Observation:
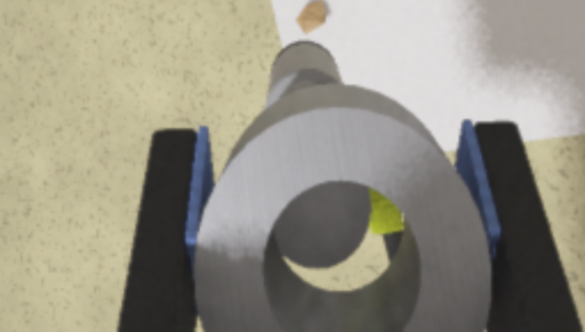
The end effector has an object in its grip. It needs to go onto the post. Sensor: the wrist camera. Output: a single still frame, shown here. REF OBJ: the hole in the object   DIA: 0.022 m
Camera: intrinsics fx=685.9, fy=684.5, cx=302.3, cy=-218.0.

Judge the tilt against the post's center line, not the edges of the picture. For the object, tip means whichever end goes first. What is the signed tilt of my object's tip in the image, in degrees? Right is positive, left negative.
2.1°
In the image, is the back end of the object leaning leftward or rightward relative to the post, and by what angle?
Leftward, 2.1°
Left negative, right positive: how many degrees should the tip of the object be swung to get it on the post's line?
-2.1°
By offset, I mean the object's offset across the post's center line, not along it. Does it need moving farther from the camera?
No.
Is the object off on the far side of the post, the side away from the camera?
Yes
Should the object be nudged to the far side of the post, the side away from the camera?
No
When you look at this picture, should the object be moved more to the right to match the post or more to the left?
left
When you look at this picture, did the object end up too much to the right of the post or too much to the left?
right
